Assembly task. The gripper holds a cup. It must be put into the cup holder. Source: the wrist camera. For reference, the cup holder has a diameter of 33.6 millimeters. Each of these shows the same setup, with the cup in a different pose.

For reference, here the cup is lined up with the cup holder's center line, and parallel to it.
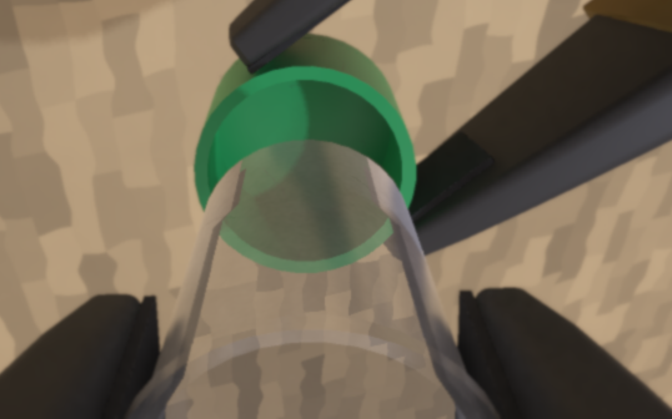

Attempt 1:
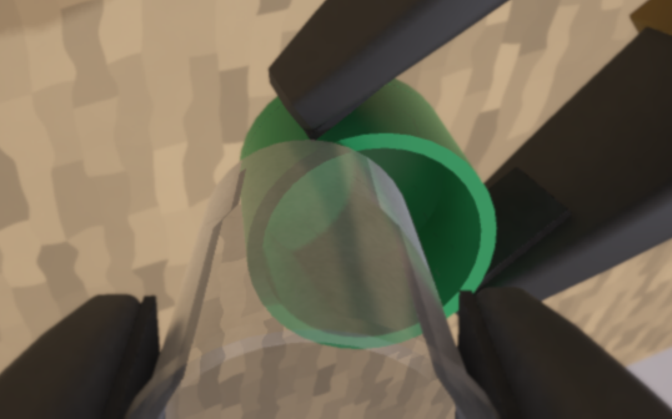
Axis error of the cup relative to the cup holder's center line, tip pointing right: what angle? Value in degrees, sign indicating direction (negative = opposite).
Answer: 4.9
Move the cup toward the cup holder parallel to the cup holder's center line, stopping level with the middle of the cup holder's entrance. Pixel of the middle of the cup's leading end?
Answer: (302, 223)

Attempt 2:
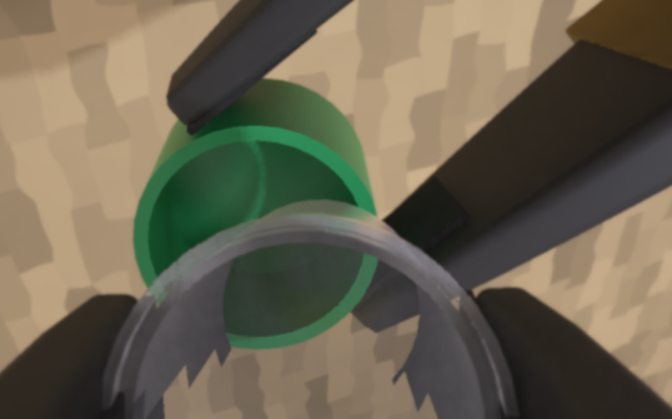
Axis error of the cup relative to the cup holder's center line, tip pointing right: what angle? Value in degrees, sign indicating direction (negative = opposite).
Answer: 3.7
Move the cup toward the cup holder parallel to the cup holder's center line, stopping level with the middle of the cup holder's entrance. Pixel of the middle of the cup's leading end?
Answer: (318, 269)

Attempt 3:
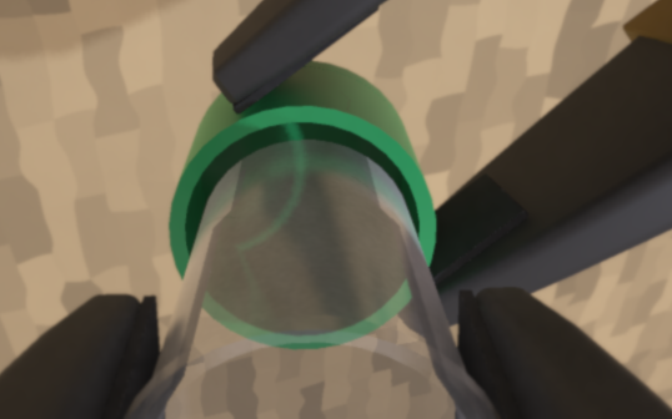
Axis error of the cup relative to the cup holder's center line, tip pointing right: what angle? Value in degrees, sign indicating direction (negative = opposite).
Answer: 0.0
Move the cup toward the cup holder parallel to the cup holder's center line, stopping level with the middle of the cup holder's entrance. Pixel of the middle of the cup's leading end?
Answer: (306, 237)

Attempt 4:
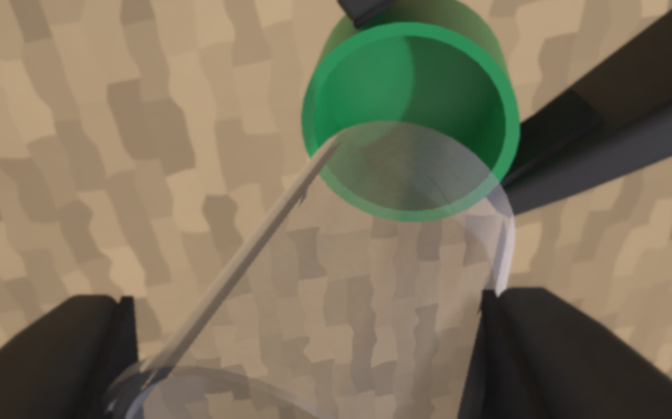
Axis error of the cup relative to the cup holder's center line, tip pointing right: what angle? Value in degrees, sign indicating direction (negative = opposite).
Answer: 13.0
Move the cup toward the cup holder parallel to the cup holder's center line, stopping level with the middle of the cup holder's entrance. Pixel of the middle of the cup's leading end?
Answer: (408, 126)
